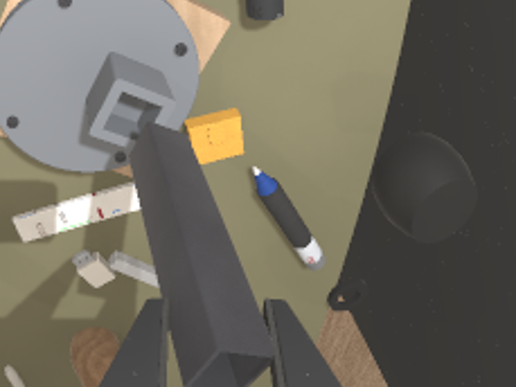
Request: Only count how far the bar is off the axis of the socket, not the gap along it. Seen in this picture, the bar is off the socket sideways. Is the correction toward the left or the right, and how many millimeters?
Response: Toward the left, 7 mm

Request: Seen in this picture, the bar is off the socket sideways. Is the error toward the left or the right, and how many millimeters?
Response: Toward the right, 7 mm

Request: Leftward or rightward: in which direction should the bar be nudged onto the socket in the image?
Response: Leftward

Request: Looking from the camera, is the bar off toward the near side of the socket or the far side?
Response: Far side

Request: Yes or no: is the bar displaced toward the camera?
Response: No

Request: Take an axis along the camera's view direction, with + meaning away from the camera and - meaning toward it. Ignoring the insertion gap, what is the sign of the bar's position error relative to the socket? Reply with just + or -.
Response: +

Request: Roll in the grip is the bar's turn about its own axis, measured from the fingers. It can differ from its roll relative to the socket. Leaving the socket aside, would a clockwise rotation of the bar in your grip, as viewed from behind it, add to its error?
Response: Yes
